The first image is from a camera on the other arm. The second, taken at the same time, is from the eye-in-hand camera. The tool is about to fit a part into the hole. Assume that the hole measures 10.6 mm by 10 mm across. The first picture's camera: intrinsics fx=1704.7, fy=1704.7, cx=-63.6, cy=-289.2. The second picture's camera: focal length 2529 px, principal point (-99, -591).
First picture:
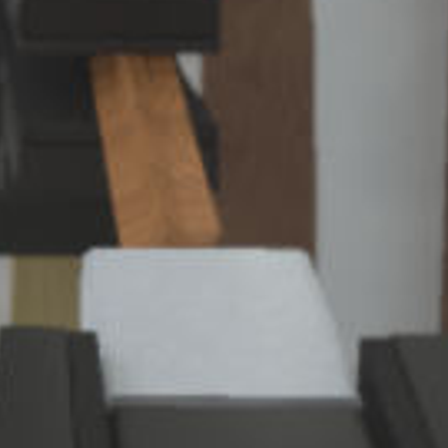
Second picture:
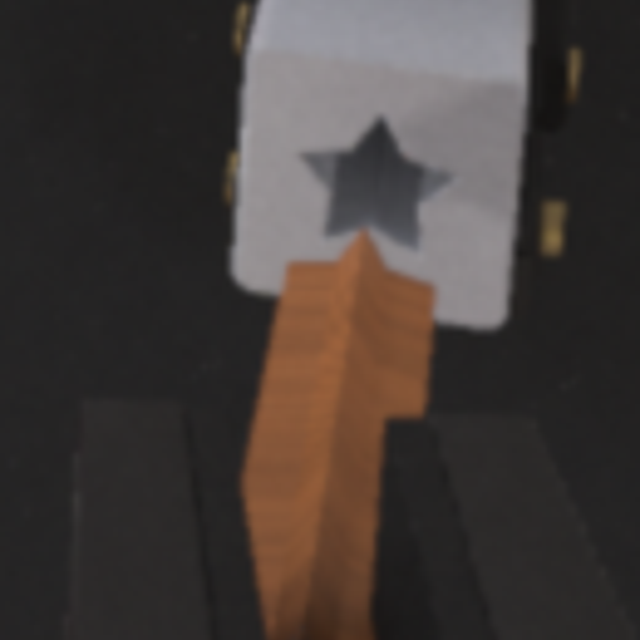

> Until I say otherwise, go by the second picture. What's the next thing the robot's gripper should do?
It's lined up and straight, so slide it straight in.
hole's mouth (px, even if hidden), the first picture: (191, 343)
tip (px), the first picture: (177, 263)
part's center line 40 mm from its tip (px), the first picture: (132, 63)
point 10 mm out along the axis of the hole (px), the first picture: (176, 275)
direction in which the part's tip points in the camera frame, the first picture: [-0.01, 0.26, -0.97]
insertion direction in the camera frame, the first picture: [-0.01, 0.25, -0.97]
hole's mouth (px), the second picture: (375, 188)
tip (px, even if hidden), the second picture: (360, 289)
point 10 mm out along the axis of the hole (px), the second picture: (364, 271)
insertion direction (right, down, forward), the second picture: [0.25, -0.23, 0.94]
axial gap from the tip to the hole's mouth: 12 mm
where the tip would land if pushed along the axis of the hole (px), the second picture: (374, 191)
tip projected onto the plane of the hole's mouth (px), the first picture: (195, 342)

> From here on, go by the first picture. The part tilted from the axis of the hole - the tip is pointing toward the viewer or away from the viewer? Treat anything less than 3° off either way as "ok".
ok
